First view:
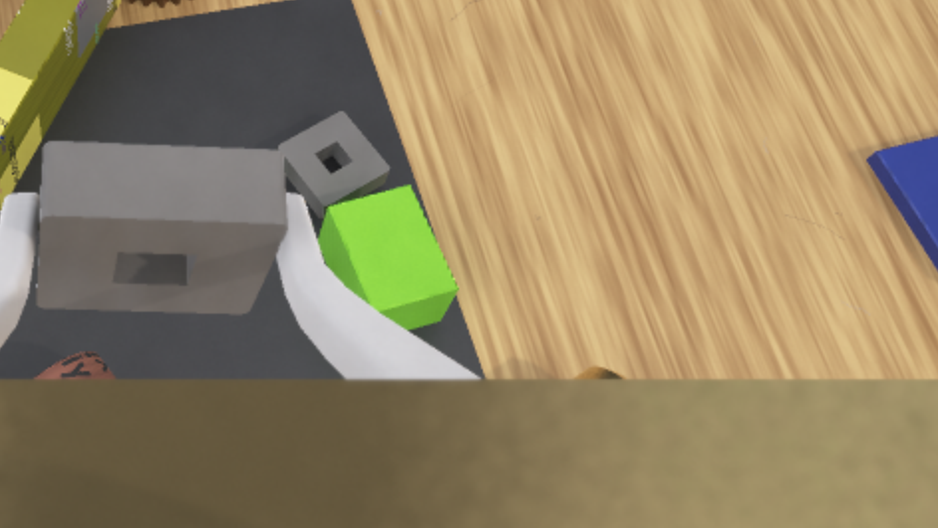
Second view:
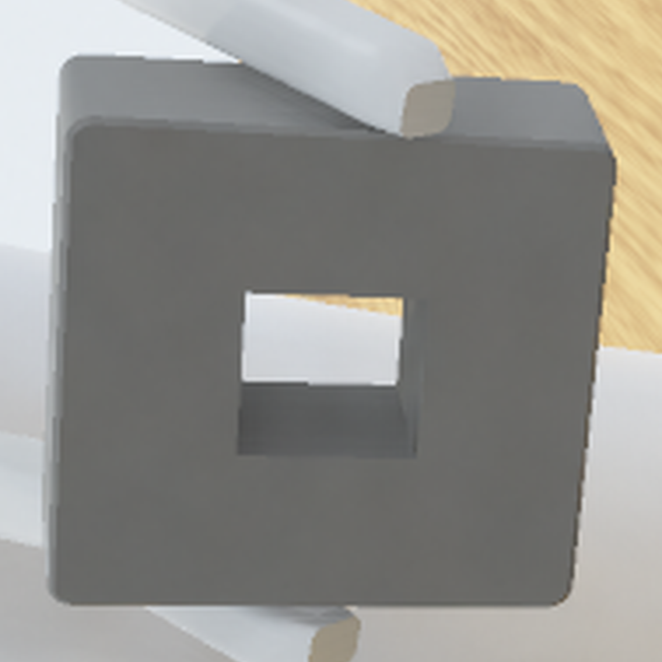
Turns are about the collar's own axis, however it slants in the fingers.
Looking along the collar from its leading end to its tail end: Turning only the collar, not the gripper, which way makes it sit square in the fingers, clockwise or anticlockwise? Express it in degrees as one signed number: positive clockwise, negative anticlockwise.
4.8

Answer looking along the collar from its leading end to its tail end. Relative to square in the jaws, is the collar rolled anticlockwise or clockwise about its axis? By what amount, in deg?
anticlockwise, 4.8 deg

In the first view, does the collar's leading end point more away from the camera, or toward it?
away

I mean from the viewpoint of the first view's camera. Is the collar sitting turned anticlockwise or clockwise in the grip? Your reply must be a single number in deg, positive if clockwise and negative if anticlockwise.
4.8

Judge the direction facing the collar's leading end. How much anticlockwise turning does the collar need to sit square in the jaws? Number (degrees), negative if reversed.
-4.8
